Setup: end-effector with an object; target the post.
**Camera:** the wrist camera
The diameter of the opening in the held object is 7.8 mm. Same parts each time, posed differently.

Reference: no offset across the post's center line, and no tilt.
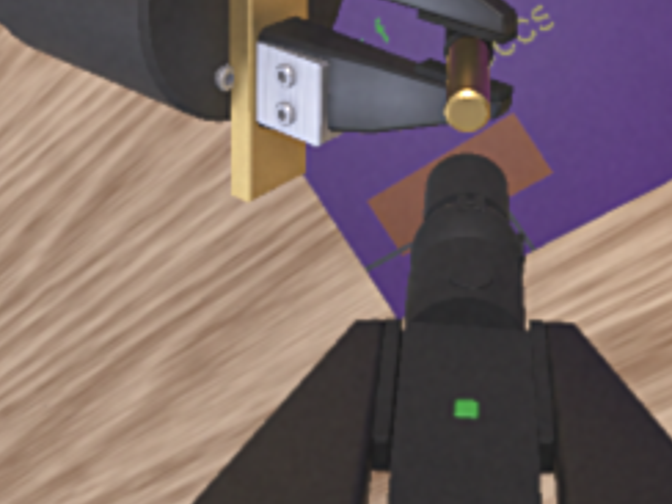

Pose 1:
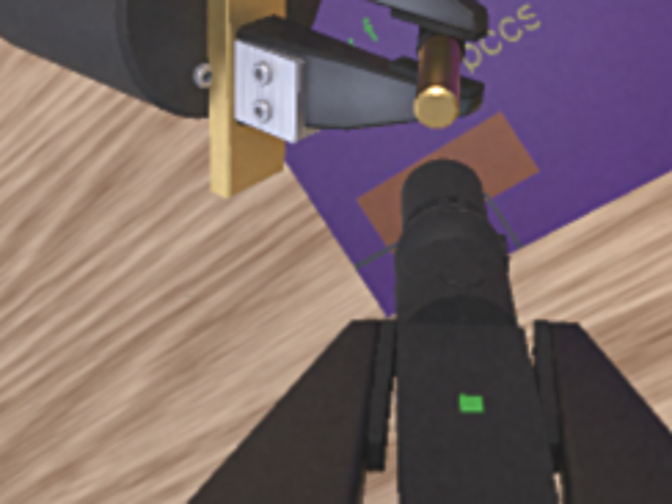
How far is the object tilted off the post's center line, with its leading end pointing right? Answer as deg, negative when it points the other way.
-4.6
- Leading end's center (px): (442, 194)
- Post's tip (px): (436, 110)

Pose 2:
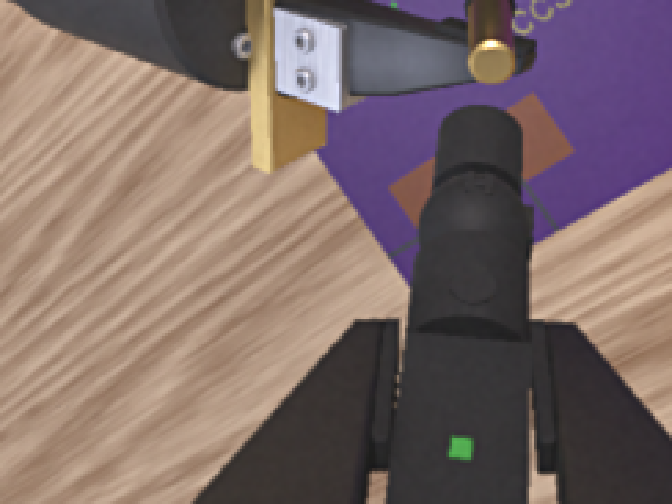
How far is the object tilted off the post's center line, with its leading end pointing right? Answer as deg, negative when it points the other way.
3.3
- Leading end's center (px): (480, 134)
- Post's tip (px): (492, 64)

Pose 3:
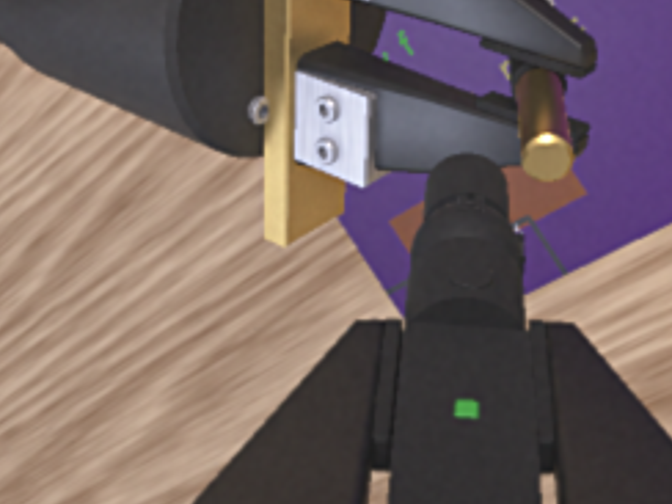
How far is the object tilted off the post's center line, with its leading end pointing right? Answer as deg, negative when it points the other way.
0.0
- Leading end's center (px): (466, 188)
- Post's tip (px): (548, 161)

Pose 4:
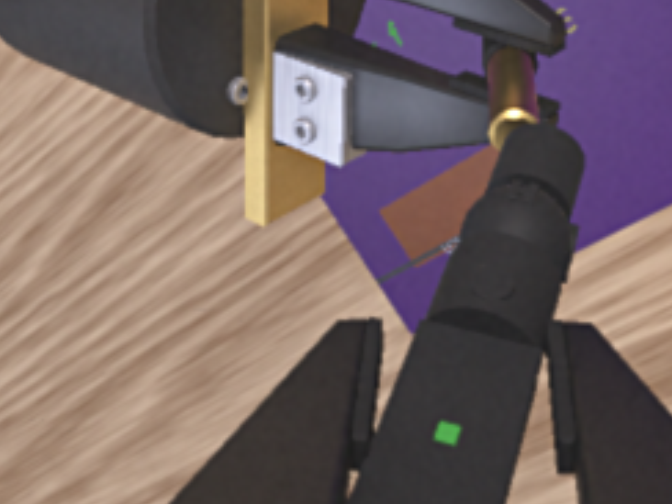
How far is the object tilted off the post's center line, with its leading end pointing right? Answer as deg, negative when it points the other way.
15.8
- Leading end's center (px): (543, 155)
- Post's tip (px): (515, 135)

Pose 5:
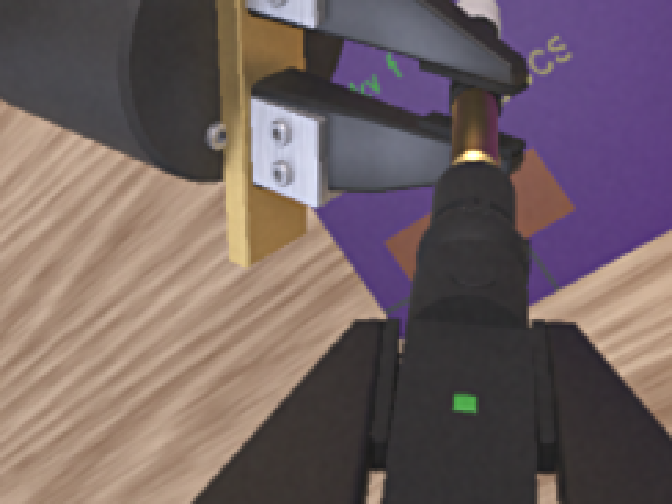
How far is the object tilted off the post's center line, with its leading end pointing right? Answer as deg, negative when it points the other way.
1.1
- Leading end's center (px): (474, 196)
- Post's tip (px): (474, 177)

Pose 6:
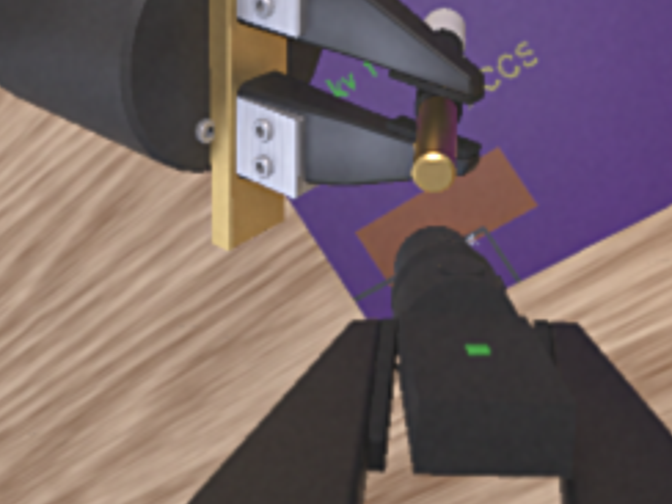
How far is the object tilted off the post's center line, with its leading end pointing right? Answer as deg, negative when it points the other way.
-5.5
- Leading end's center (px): (435, 266)
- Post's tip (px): (433, 175)

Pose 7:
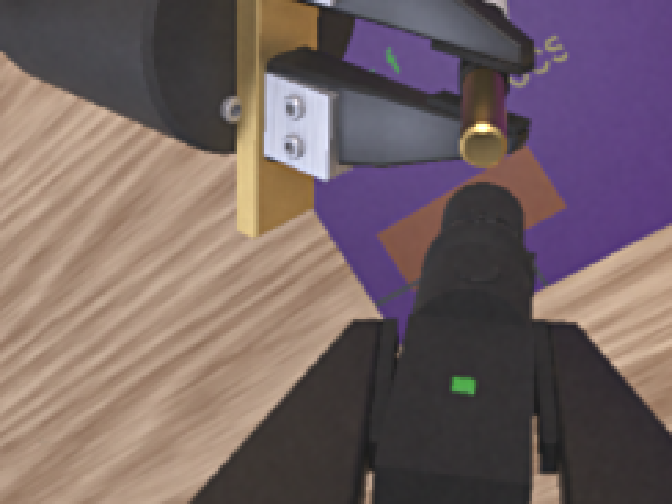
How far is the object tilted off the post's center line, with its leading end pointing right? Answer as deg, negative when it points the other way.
2.6
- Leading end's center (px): (483, 219)
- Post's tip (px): (483, 148)
